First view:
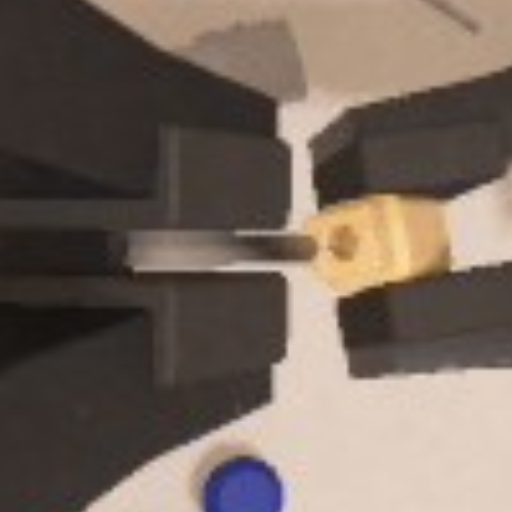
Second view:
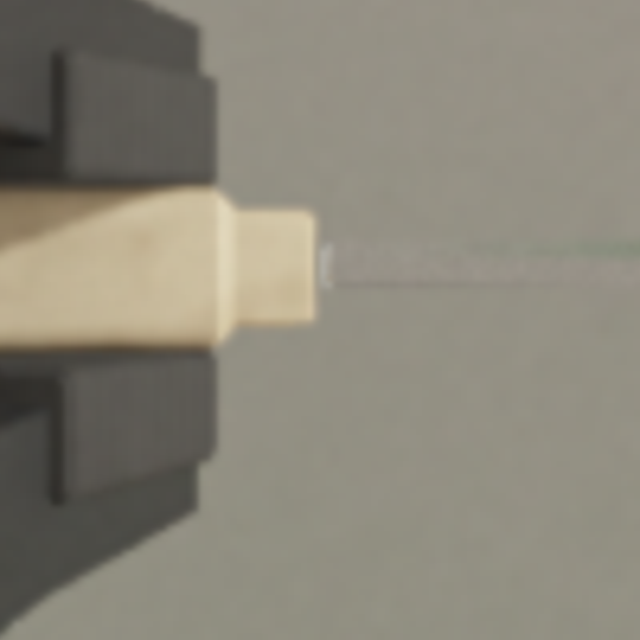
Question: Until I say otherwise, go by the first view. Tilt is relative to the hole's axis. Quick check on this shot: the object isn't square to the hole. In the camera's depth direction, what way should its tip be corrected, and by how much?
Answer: Toward the camera, 3°

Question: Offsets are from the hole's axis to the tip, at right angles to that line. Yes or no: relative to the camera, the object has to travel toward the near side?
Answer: Yes
